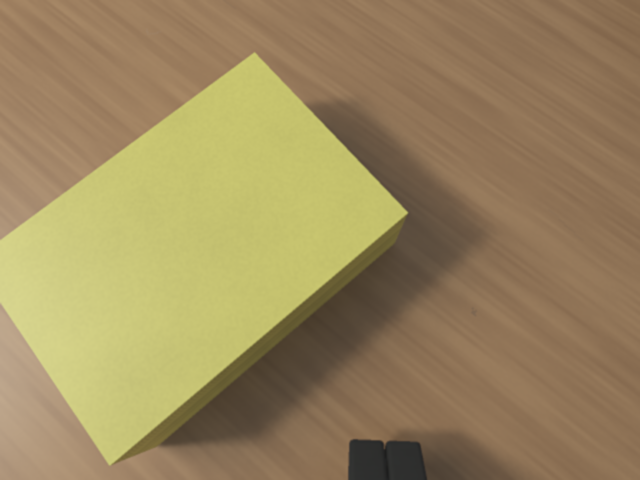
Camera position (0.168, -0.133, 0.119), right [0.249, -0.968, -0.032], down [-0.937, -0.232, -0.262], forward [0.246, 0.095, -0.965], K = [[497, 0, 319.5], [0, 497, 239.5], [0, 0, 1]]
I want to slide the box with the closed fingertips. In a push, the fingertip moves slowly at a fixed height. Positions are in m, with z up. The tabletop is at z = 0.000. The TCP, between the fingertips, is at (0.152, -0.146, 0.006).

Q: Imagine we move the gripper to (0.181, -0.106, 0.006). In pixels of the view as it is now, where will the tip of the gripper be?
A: (235, 290)

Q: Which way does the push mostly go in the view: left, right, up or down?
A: up

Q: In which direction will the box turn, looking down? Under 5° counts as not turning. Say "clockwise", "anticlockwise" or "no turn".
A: no turn
